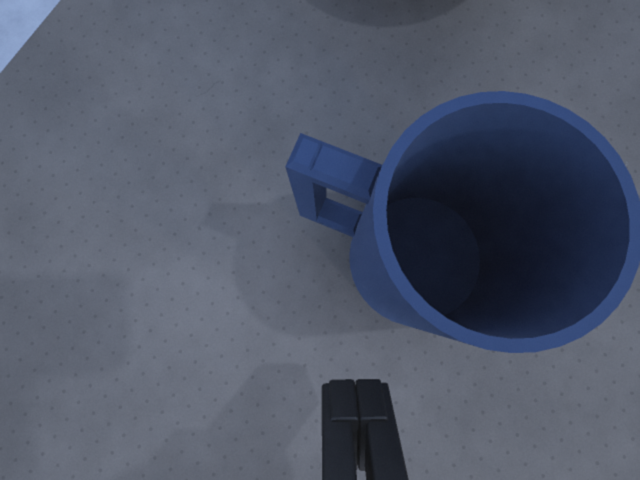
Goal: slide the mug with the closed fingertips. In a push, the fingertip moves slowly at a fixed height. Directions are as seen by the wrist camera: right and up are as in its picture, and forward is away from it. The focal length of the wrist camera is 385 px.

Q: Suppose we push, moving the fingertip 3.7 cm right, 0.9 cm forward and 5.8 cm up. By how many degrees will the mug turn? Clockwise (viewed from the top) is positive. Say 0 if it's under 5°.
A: -26

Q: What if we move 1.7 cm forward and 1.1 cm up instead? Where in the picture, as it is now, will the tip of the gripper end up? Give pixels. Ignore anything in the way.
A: [350, 360]

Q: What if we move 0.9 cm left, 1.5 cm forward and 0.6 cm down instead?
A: [329, 403]

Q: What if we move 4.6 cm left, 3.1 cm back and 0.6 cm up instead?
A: [206, 428]

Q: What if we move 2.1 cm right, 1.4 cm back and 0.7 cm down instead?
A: [422, 442]
